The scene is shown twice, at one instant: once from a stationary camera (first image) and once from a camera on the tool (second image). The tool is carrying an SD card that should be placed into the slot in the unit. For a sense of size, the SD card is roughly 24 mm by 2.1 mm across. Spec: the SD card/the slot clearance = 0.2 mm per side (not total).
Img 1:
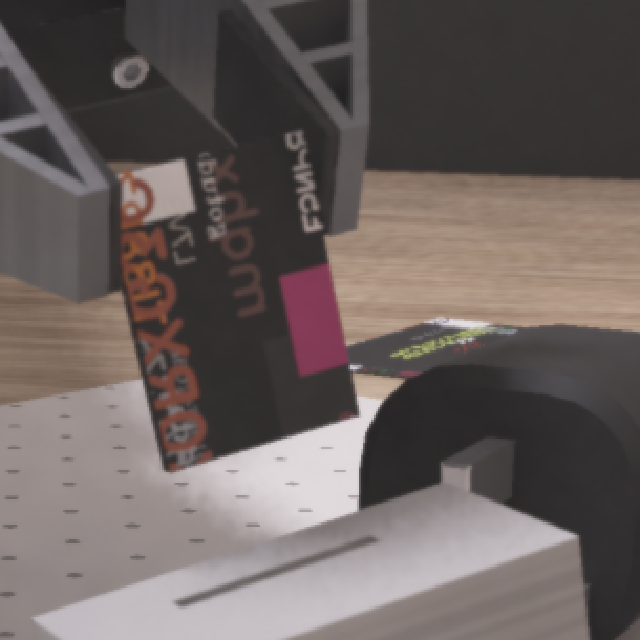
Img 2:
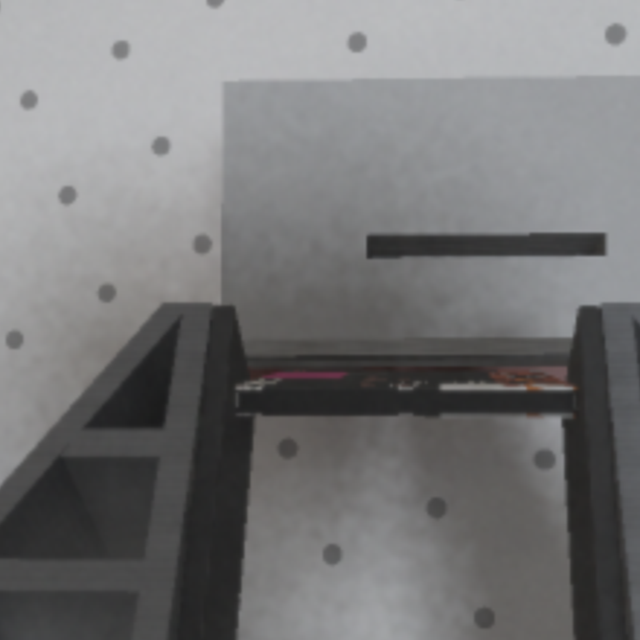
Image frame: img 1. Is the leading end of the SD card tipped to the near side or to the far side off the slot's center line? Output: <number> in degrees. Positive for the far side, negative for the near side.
-6.7
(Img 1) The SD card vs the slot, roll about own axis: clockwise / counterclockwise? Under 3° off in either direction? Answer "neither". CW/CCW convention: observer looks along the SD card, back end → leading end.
neither
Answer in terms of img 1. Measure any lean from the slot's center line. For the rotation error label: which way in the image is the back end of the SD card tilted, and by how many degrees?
Left, 2.8°
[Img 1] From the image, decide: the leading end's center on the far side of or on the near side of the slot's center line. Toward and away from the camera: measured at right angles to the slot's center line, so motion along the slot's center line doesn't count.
far side
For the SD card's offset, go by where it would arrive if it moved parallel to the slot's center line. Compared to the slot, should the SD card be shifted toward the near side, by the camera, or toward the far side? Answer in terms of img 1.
Toward the near side, 16.3 mm.
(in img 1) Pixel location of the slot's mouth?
(278, 570)
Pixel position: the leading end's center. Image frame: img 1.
(263, 443)
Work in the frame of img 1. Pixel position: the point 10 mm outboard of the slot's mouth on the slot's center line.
(263, 482)
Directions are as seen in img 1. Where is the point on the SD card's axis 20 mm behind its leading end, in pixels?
(224, 266)
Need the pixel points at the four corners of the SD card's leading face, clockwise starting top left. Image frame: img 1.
(163, 471), (352, 415), (360, 416), (171, 473)
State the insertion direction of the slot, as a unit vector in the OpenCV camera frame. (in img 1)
[0.14, 0.90, 0.42]
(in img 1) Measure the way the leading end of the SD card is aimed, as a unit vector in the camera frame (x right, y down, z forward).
[0.20, 0.93, 0.31]
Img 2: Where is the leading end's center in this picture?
(412, 381)
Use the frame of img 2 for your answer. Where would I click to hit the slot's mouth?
(486, 245)
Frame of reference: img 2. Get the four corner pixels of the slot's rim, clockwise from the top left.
(366, 234), (606, 232), (606, 256), (366, 258)
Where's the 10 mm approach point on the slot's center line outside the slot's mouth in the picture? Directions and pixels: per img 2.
(490, 226)
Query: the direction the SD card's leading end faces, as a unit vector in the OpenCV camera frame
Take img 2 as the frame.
[0.04, -0.07, 1.00]
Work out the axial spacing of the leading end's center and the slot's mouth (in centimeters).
0.91
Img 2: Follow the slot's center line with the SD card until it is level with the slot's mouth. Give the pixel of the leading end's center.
(413, 388)
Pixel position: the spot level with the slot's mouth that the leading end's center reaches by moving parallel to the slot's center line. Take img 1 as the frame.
(276, 520)
